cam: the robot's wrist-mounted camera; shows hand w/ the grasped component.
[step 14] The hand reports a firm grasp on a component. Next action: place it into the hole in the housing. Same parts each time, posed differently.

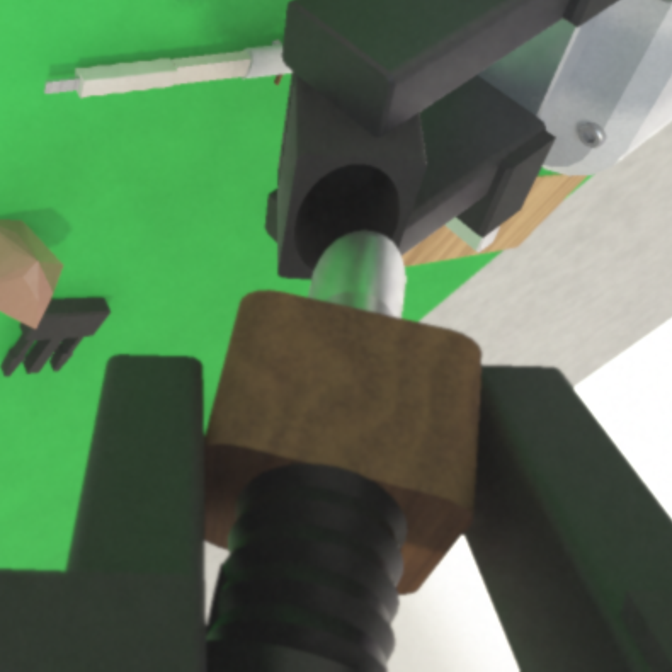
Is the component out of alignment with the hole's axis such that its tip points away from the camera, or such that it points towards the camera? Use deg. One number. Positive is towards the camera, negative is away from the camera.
-2.3
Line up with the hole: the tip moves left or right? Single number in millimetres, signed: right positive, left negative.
-1.2
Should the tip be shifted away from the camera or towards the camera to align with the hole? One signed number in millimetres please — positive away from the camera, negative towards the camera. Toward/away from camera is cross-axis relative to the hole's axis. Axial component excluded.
-2.6
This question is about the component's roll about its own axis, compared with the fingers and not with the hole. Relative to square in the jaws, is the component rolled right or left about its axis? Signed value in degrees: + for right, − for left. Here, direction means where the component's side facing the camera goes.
0.0
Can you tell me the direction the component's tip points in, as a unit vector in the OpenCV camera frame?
[0.26, -0.76, 0.60]

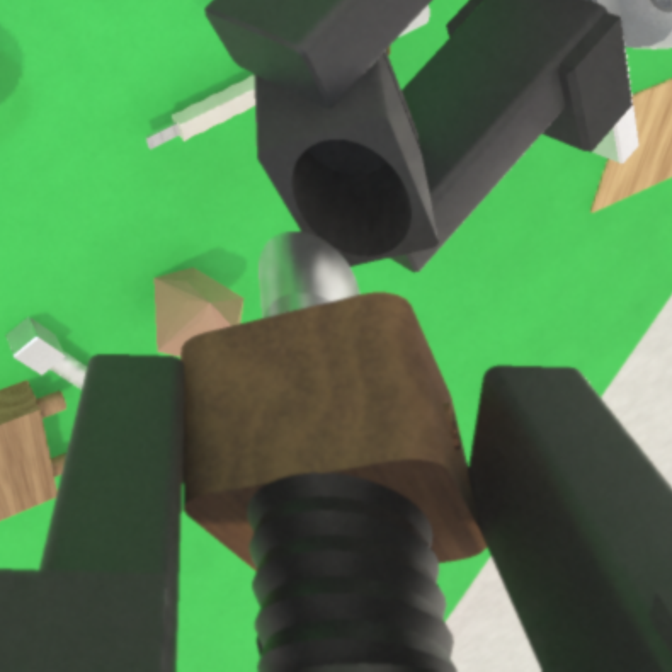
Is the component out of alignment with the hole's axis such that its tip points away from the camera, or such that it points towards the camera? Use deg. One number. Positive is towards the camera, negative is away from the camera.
-0.6
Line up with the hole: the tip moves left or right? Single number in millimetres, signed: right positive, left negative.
7.2
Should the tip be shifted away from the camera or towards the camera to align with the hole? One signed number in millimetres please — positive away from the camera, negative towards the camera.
-9.7
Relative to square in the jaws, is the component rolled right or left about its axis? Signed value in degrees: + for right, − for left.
-24.5
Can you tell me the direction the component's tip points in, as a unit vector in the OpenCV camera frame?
[-0.01, -0.77, 0.64]

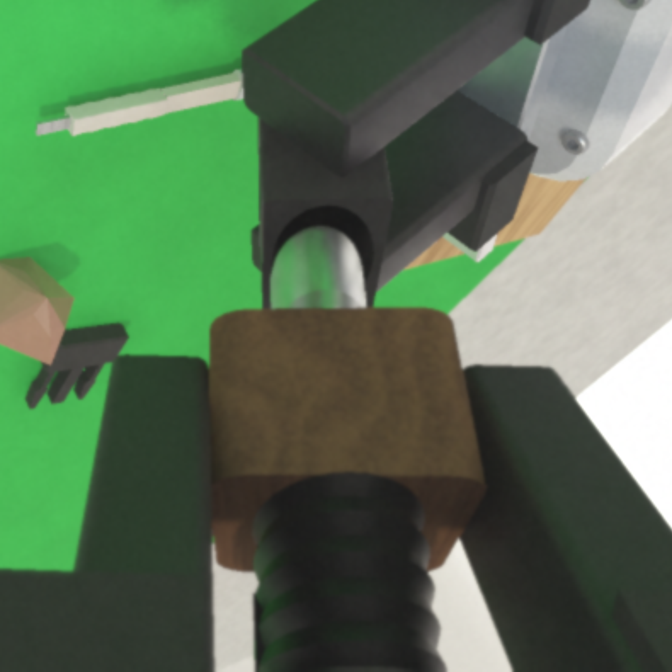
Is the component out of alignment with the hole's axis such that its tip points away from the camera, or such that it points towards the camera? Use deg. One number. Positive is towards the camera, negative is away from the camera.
0.0
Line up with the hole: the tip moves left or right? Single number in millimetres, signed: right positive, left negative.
1.2
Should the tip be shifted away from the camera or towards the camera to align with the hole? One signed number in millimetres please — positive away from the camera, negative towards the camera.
1.6
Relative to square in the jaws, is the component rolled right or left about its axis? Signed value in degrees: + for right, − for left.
-4.1
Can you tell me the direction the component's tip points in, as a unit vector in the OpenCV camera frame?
[0.03, -0.78, 0.62]

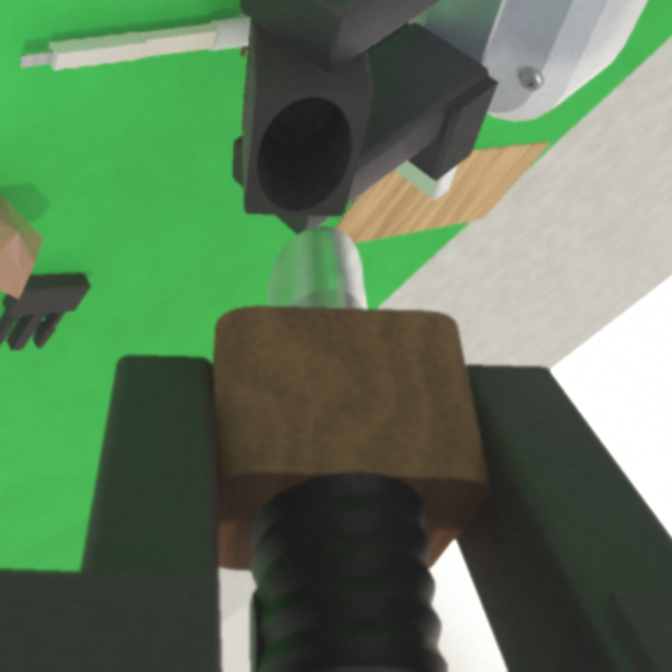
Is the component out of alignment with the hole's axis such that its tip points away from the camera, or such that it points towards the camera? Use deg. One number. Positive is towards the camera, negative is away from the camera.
0.0
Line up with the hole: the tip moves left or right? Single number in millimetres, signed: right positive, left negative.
0.0
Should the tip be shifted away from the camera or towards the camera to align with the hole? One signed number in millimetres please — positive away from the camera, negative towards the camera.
0.0
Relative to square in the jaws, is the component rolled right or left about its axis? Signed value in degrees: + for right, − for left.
0.0
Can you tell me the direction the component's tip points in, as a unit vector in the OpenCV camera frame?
[0.03, -0.78, 0.62]

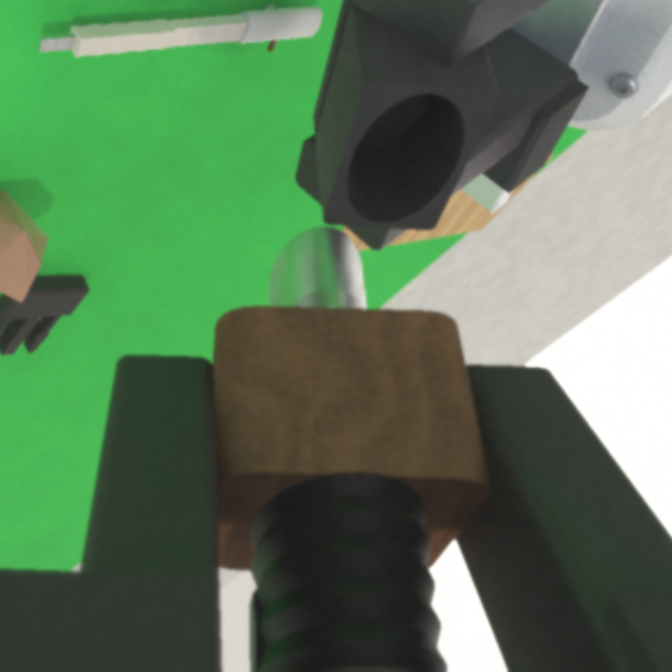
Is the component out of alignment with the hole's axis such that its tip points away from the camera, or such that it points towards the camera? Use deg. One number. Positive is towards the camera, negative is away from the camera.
0.0
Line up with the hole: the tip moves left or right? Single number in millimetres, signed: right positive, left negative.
14.5
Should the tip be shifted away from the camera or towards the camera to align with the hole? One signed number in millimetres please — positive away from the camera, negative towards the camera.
-9.2
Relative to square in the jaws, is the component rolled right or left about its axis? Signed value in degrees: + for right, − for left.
0.0
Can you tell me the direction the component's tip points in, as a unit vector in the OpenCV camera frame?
[0.03, -0.78, 0.62]

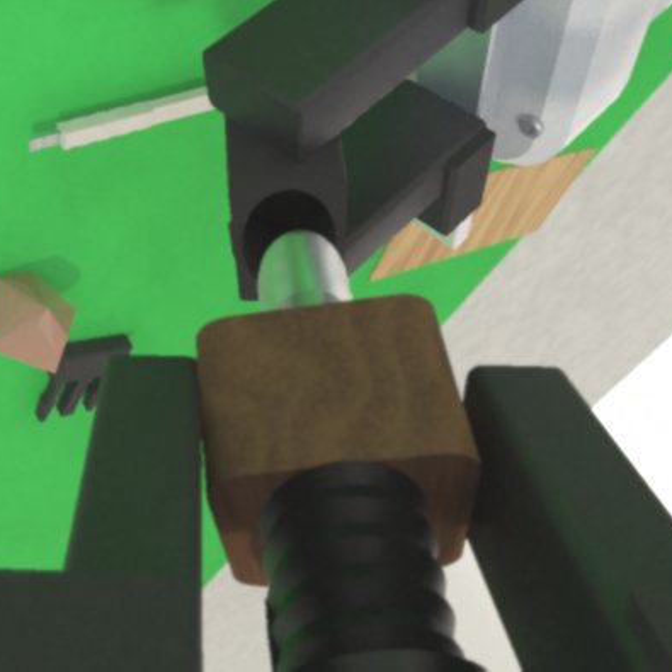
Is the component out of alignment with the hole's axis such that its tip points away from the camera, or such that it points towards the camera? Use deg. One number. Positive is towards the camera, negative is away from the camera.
-1.7
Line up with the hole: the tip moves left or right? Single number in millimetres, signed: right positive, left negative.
-1.3
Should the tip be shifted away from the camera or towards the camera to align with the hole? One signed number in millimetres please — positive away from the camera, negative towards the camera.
5.3
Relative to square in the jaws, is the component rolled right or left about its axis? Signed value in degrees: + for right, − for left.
-9.9
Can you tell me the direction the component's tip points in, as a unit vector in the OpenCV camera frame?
[-0.04, -0.74, 0.67]

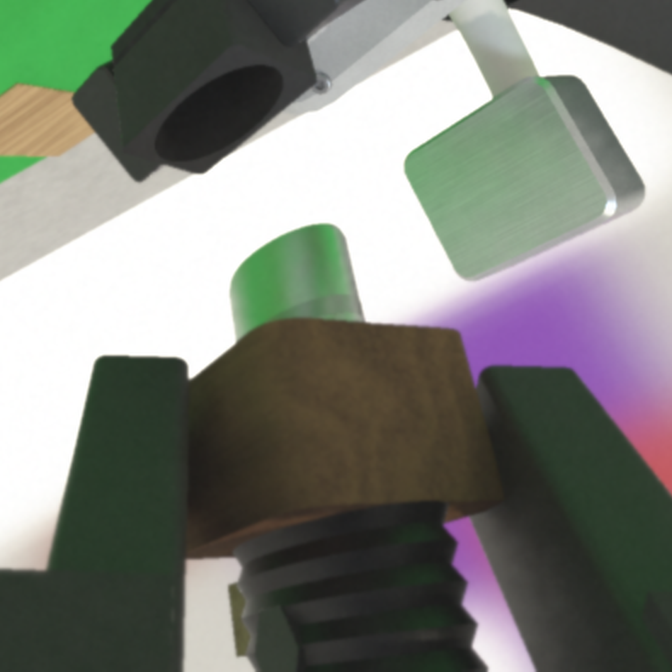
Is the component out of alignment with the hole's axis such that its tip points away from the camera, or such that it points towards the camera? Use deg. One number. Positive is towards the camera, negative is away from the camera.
1.2
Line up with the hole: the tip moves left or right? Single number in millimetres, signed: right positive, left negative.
-5.5
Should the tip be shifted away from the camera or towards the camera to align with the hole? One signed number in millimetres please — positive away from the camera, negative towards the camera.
1.4
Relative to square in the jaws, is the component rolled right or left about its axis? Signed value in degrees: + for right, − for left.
23.5
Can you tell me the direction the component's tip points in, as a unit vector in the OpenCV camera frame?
[-0.10, -0.87, 0.48]

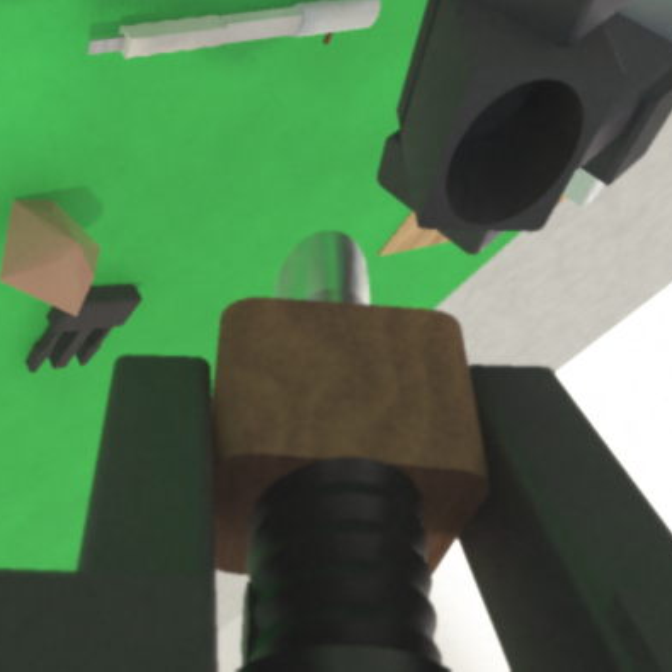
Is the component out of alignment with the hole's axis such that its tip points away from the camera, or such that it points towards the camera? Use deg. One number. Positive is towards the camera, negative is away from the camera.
-4.5
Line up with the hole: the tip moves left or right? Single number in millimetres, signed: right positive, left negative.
27.6
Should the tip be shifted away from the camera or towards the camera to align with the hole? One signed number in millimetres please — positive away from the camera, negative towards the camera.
-16.5
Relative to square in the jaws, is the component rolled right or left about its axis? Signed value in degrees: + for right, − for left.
1.0
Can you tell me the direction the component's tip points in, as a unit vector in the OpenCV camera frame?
[0.08, -0.74, 0.67]
